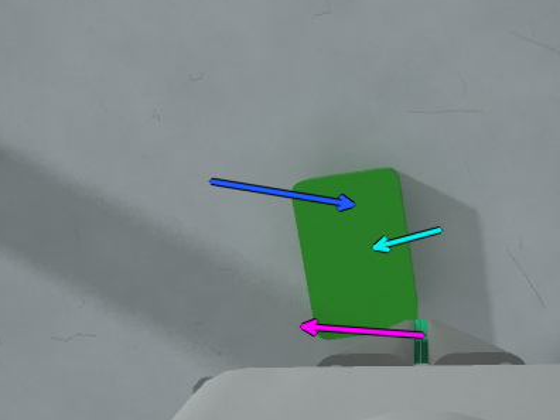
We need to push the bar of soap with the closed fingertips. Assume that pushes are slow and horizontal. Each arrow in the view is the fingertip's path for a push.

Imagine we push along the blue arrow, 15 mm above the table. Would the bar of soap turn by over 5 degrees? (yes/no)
yes
